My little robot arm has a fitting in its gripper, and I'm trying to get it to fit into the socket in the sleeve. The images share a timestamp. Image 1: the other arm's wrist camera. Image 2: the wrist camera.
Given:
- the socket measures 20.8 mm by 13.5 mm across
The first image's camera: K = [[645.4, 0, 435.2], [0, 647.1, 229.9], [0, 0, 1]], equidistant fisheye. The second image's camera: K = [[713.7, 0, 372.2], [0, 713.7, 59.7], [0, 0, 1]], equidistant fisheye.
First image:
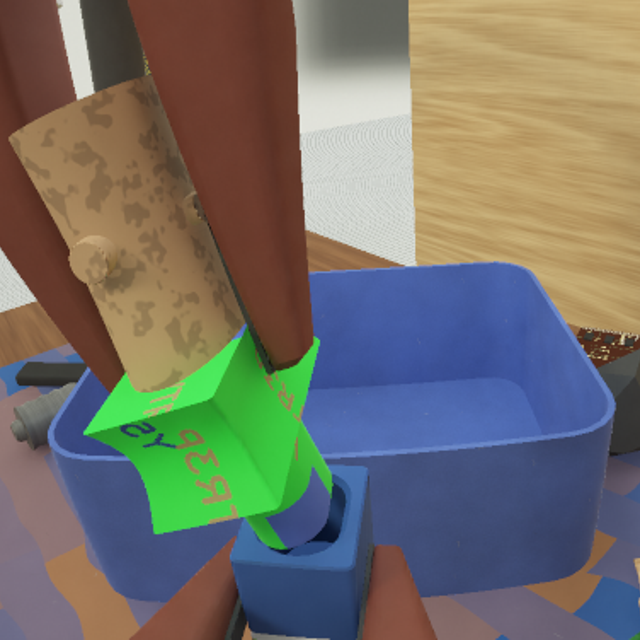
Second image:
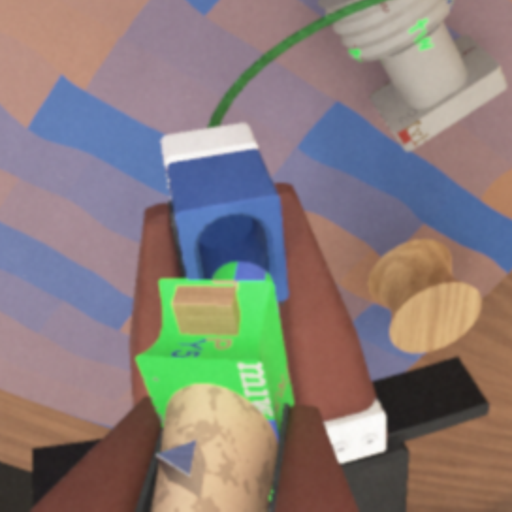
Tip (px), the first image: [298, 507]
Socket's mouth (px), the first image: [303, 509]
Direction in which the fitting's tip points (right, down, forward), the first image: [0.33, 0.89, 0.31]
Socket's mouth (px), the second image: [235, 260]
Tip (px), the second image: [246, 295]
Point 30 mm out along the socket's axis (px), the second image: [272, 371]
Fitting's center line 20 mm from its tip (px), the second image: [232, 375]
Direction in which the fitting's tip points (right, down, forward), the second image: [-0.01, -0.45, 0.89]
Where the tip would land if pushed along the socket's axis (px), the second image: [241, 279]
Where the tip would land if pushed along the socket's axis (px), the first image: [301, 530]
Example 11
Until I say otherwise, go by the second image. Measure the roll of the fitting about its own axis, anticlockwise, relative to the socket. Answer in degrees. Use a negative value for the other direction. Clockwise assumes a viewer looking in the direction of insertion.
2
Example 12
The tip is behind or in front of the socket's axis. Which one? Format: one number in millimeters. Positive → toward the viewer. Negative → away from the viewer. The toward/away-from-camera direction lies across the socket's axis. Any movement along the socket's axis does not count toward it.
-5.2
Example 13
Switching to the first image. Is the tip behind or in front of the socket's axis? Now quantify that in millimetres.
In front, 5.1 mm
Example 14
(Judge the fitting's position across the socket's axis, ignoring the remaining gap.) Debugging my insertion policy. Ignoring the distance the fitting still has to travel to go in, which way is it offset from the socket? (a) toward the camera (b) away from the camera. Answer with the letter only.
a
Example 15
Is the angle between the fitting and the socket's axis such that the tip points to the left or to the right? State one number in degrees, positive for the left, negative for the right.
-20
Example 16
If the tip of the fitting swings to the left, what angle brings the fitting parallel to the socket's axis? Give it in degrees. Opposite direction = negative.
20
